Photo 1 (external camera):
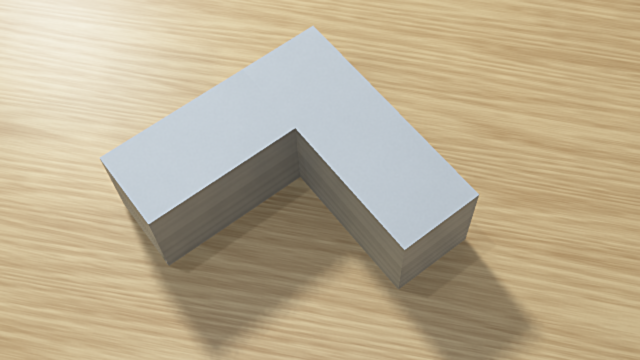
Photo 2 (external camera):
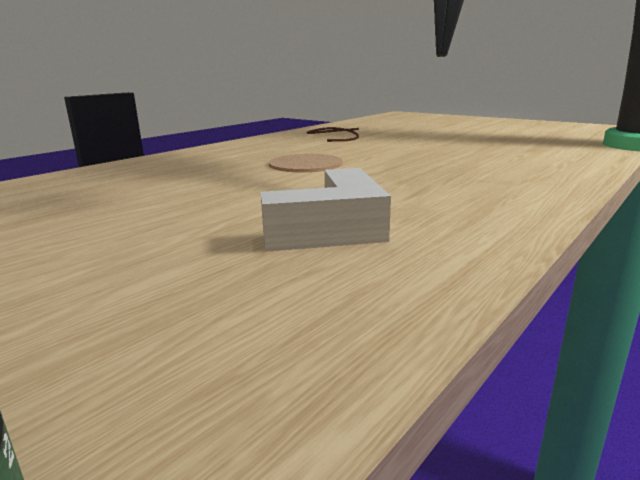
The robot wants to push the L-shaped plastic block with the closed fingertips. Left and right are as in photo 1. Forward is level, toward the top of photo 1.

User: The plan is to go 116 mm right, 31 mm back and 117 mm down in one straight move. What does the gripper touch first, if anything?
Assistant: The L-shaped plastic block
